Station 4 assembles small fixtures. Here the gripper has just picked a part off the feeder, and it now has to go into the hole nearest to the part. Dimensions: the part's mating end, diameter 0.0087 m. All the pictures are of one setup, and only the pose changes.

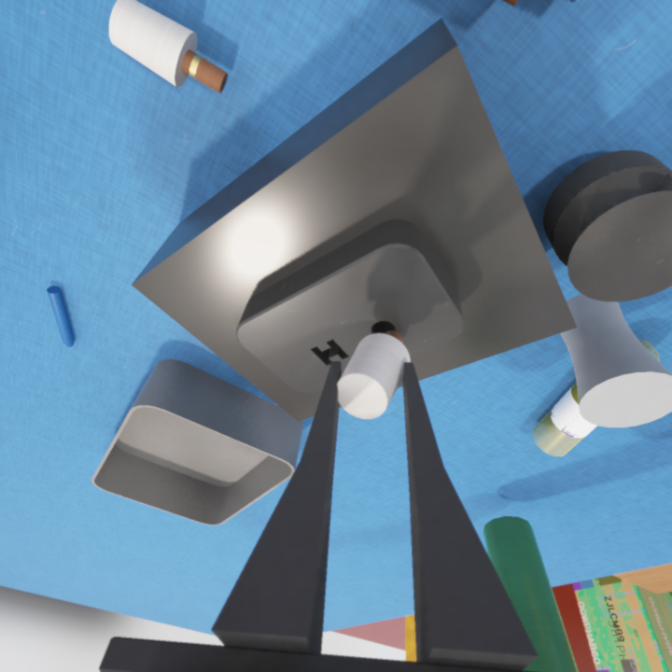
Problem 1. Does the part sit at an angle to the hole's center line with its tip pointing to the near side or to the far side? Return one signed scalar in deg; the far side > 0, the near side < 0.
17
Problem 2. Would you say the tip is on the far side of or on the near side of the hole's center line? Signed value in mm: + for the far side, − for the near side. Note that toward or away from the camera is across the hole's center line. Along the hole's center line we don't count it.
3.7
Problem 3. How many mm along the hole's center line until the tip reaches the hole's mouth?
1.7 mm

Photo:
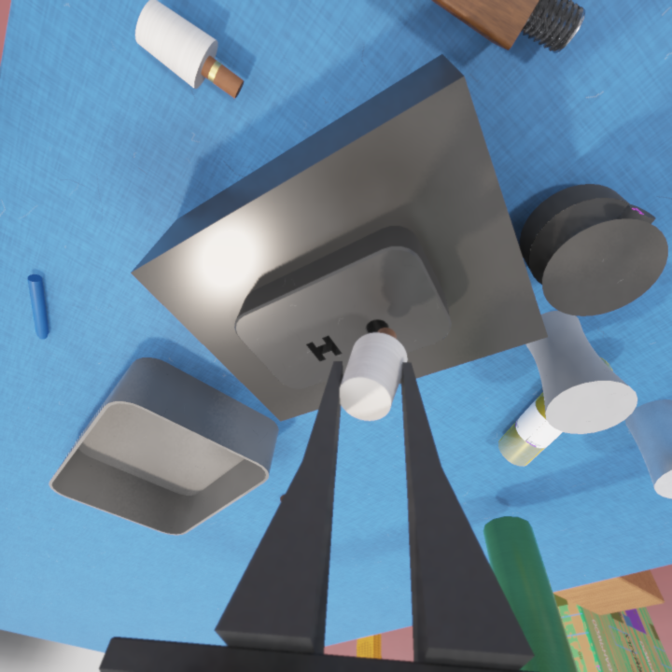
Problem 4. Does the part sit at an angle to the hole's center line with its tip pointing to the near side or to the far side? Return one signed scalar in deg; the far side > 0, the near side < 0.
11
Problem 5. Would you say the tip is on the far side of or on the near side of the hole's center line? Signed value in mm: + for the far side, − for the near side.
-4.2
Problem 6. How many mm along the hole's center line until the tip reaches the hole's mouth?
10.2 mm
